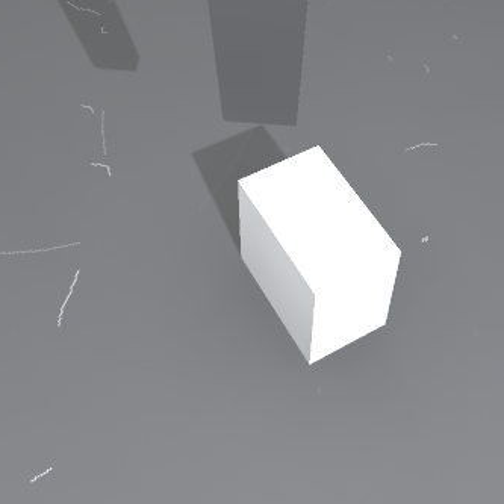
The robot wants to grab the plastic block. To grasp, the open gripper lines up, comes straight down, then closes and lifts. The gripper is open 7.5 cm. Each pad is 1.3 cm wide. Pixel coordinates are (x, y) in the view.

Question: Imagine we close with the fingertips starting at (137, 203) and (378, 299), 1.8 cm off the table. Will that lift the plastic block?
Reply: No
